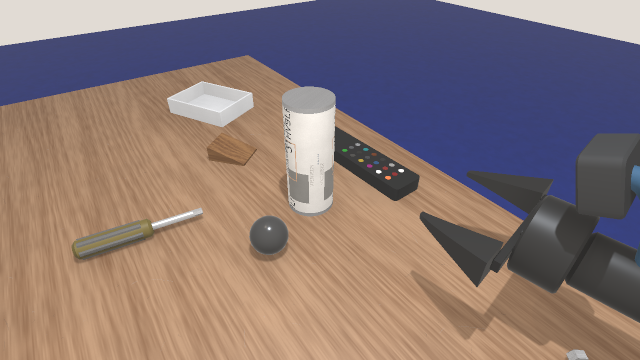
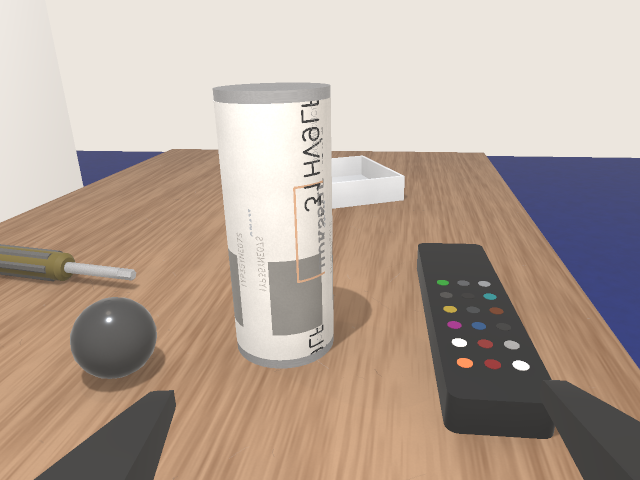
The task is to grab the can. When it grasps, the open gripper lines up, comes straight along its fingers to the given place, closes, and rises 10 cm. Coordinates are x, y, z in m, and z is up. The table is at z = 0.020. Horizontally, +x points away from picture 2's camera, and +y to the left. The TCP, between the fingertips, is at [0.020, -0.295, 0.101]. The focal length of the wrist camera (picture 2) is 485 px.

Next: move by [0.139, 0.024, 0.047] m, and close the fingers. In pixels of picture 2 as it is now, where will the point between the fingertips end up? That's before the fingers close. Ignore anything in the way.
[282, 100]

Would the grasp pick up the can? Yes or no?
Yes
